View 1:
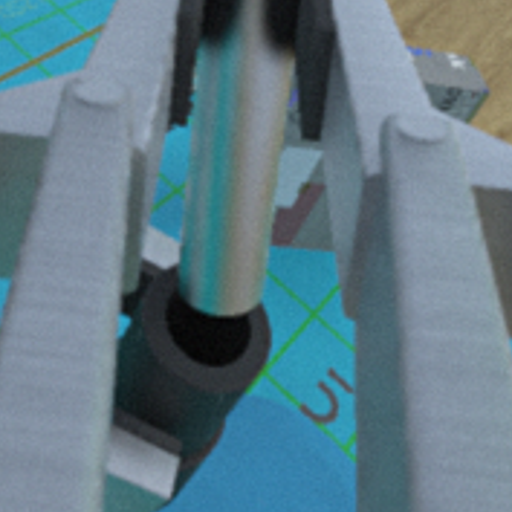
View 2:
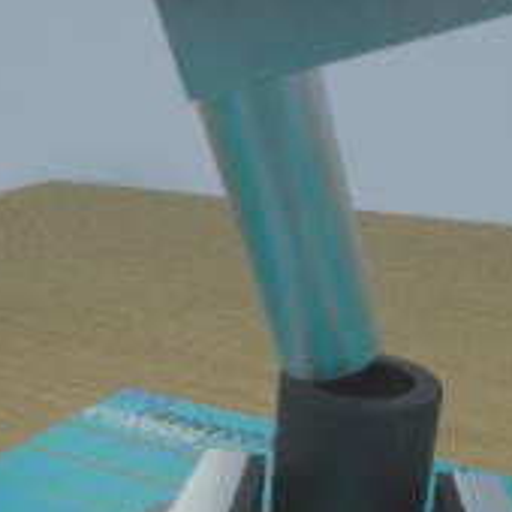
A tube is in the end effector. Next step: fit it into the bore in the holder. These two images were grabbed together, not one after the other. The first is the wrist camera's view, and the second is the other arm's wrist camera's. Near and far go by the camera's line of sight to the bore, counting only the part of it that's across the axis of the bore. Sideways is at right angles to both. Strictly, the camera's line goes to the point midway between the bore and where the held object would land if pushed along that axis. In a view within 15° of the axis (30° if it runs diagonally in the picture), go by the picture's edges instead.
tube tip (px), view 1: (220, 284)
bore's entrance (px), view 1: (208, 321)
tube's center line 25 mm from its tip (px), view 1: (234, 152)
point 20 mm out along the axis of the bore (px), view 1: (250, 256)
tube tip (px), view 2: (331, 346)
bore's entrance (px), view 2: (361, 377)
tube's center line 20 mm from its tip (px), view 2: (295, 218)
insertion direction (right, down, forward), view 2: [-0.06, 0.91, 0.42]
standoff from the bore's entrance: 4.2 mm
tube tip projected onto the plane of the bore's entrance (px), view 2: (328, 375)
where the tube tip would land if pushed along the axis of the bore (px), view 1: (211, 297)
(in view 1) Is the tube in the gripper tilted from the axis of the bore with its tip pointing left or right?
right
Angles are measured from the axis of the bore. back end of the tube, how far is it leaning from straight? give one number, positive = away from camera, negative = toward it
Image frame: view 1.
+12.3°
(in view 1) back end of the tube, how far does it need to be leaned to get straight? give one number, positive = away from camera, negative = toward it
-12.3°
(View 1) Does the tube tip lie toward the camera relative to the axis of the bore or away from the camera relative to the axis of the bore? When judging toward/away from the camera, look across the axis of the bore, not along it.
away
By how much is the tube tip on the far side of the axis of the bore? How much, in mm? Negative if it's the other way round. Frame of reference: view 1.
4.1
